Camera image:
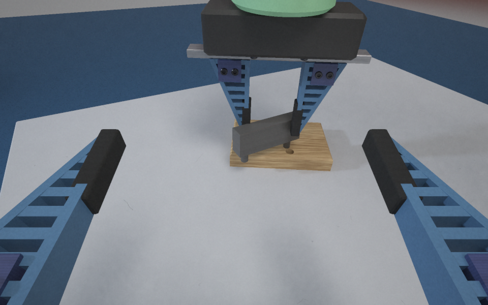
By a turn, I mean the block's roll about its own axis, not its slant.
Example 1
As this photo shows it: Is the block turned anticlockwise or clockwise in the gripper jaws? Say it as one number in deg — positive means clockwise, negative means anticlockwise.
-31.6
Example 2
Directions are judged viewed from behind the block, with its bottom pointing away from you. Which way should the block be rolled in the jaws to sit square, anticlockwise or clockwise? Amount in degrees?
clockwise, 31.6 deg
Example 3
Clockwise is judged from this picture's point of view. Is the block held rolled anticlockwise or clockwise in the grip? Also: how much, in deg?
anticlockwise, 31.6 deg
